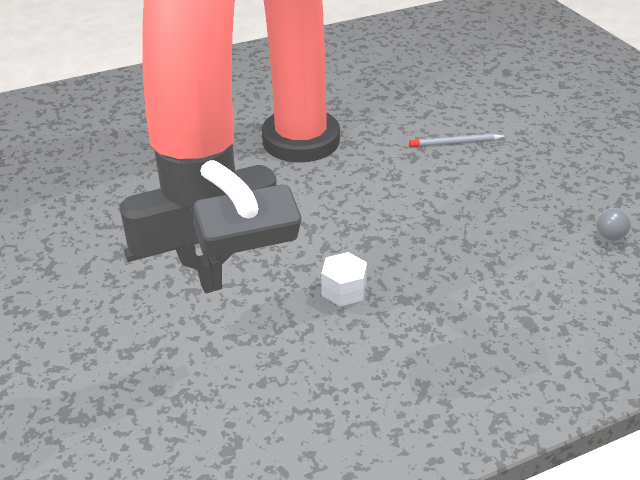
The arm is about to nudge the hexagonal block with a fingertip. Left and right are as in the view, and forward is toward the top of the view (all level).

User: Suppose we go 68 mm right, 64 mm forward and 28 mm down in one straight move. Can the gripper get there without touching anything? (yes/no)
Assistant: yes
